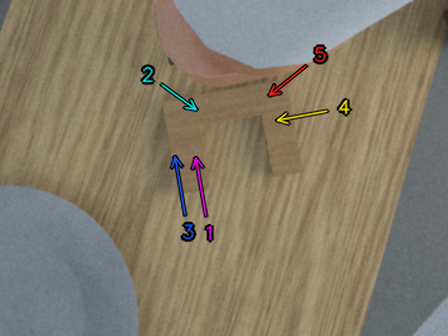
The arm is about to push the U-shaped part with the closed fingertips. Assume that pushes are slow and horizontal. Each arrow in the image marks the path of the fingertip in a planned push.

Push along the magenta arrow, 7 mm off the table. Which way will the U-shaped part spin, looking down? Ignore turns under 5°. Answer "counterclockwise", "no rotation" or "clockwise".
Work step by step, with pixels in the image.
The push goes from (206, 215) to (195, 157).
In the image, it goes mostly up.
The center of mass is at (231, 128).
The push's line passes left of the center of mass.
Pushing up, left of the center of mass, turns it clockwise.
Answer: clockwise
